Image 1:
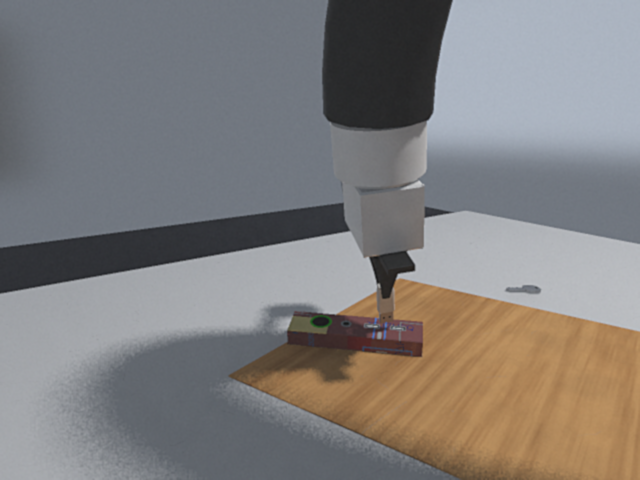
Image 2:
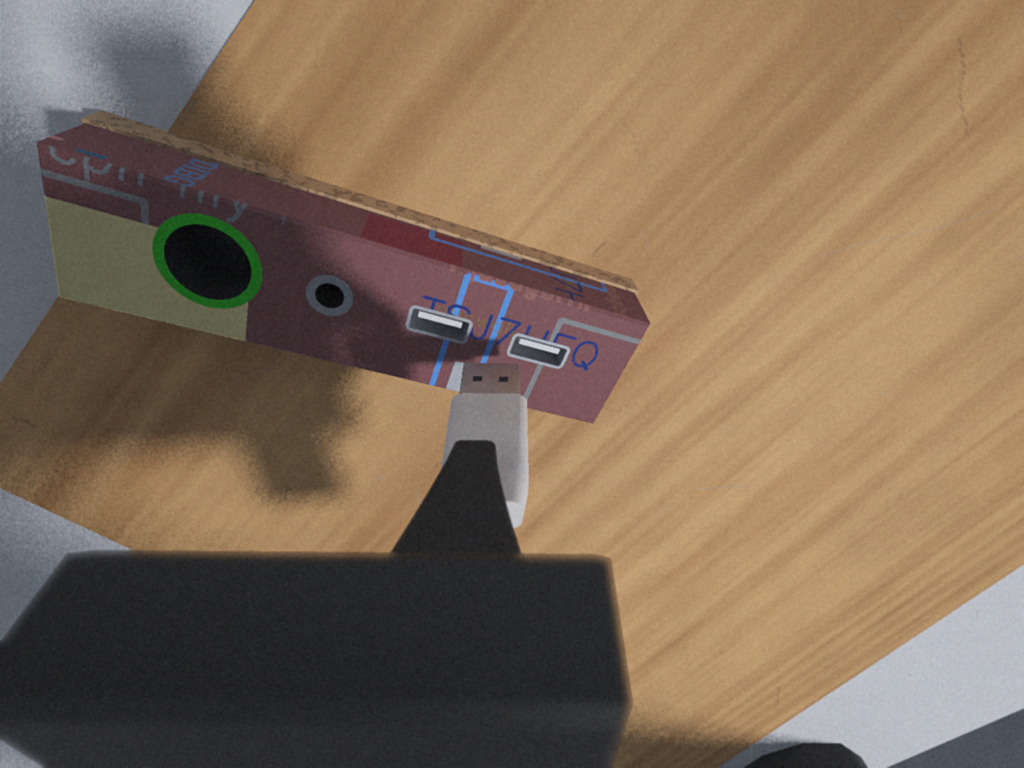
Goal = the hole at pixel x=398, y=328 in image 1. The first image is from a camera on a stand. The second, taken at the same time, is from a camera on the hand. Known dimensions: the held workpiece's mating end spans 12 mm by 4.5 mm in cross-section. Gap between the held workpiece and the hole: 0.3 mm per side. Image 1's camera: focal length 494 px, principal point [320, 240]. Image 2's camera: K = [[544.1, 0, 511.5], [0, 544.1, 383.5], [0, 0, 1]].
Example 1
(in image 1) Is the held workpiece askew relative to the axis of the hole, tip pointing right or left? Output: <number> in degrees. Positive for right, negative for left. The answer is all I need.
3
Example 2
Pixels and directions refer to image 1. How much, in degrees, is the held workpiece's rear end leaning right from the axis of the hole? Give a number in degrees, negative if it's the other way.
-3
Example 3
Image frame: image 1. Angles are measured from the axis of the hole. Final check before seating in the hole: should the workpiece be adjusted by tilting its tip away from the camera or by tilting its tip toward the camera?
It should be adjusted by tilting its tip 3° toward the camera.
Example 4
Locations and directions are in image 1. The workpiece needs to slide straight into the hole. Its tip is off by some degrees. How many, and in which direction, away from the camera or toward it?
3 degrees, away from the camera.
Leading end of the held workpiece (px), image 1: [386, 321]
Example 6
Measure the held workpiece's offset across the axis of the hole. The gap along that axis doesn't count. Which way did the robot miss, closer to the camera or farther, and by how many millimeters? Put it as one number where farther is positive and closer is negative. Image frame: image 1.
-2.5 mm
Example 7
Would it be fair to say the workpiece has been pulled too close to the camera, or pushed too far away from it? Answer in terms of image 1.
pulled
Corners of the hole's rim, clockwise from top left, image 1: [391, 326], [405, 327], [405, 330], [390, 329]
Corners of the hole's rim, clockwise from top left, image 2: [516, 335], [568, 349], [559, 366], [508, 353]
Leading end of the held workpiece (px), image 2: [491, 370]
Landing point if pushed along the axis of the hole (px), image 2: [490, 349]
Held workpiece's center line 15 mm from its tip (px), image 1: [385, 307]
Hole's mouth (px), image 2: [538, 351]
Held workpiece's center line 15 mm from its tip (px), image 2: [488, 417]
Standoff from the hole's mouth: 8.4 mm
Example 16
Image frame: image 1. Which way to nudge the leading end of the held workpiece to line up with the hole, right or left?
Right
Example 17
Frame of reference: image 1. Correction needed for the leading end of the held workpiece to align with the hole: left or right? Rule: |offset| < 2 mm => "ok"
Right
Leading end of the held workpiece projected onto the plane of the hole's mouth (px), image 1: [385, 329]
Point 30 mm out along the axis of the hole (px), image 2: [554, 440]
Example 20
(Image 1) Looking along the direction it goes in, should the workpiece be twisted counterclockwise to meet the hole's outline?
No.
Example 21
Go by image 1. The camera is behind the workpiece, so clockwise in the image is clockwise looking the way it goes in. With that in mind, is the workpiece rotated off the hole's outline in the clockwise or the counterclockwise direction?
It's rotated off in the counterclockwise direction.
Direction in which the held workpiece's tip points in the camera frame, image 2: [0.01, -0.62, 0.78]
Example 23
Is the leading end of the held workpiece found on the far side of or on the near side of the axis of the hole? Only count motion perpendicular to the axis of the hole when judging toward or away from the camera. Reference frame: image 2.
Near side
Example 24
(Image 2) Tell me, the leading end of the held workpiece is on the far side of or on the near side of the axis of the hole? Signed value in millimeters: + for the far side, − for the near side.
-2.1
